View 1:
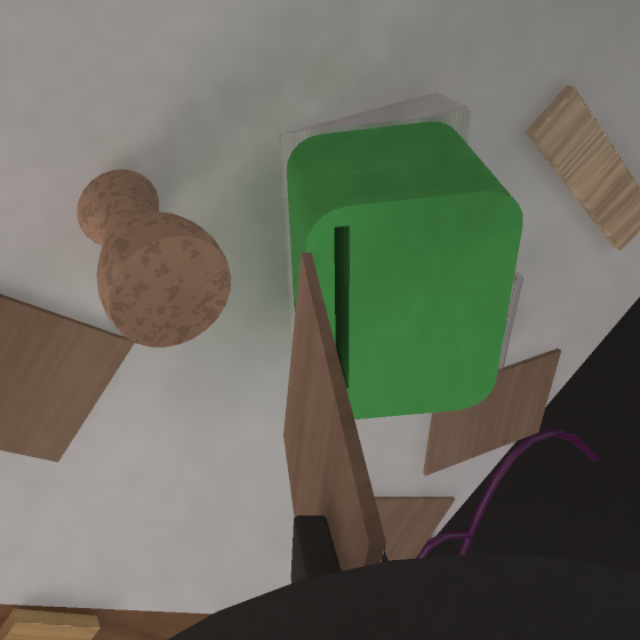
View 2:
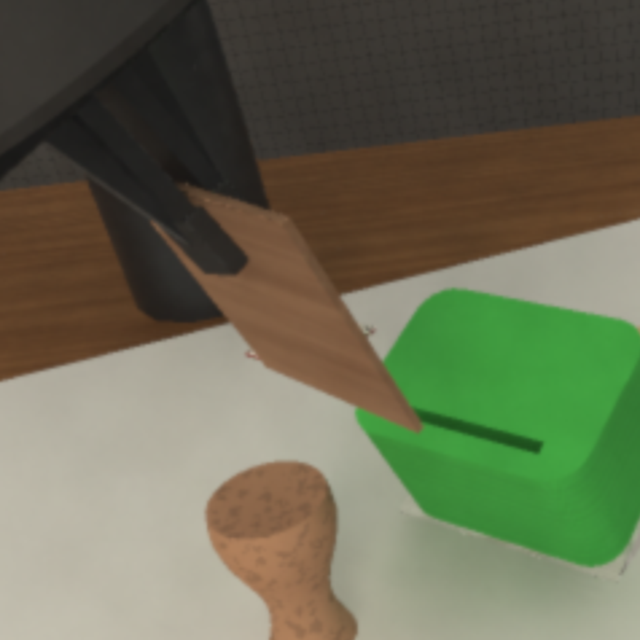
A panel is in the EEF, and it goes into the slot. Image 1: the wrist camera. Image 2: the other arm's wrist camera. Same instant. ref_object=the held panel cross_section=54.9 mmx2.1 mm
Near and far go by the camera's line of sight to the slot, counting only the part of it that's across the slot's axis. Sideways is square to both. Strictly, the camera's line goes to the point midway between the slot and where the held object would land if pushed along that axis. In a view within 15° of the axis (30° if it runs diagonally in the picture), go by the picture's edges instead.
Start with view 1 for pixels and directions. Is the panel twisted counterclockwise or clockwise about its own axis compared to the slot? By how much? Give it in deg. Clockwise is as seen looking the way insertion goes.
Clockwise, 7°
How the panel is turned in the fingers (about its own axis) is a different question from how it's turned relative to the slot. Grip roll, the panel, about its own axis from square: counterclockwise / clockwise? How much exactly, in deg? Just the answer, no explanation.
0°
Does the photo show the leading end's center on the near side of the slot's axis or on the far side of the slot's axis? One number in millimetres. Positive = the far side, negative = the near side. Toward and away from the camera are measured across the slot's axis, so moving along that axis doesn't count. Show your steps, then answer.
View 1: leading end at (295, 352), slot at (342, 314)
View 2: leading end at (341, 396), slot at (453, 424)
Let g be the gap along the axis, d the offset away from view 1's camera, and s the offset to the right in view 1
s ≈ -13.6 mm
In view 1 it looks 5.6 mm out along the axis: 0.62 g + 0.79 d + 0.05 s = 5.6
In view 2 it looks 20.7 mm out along the axis: 0.66 g - 0.53 d + 0.53 s = 20.7
Solving: g = 29.9 mm, d = -15.5 mm
Answer: -15.5
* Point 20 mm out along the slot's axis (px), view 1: (355, 361)
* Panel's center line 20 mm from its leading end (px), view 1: (306, 413)
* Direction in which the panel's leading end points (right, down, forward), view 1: [0.00, -0.58, 0.82]
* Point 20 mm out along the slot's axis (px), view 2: (427, 381)
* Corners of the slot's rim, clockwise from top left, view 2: (376, 397), (544, 442), (538, 454), (369, 408)
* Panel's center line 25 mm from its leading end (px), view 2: (295, 333)
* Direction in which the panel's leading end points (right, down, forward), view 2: [0.26, 0.58, 0.77]
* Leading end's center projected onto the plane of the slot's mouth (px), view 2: (387, 459)
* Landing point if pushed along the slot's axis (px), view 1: (283, 281)
